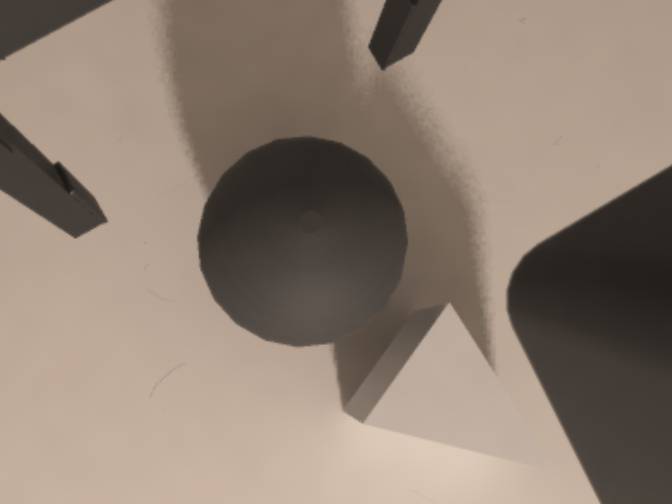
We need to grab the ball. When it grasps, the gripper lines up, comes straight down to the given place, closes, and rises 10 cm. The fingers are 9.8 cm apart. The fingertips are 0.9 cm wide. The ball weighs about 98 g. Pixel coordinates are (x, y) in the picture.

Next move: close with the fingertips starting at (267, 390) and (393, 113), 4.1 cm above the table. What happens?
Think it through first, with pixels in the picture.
Way in: clear.
The fingers overlap it by 2.6 cm from their tips.
Width at the pads: 6.4 cm
Once gripped, the pads press on it about 15° from head-on.
Weight: about 98 g
Center of mass: (301, 243), 0.9 cm horizontally from the middle of where it's gripped
The pads can hold that.
Answer: It's held firmly, and lifts cleanly.
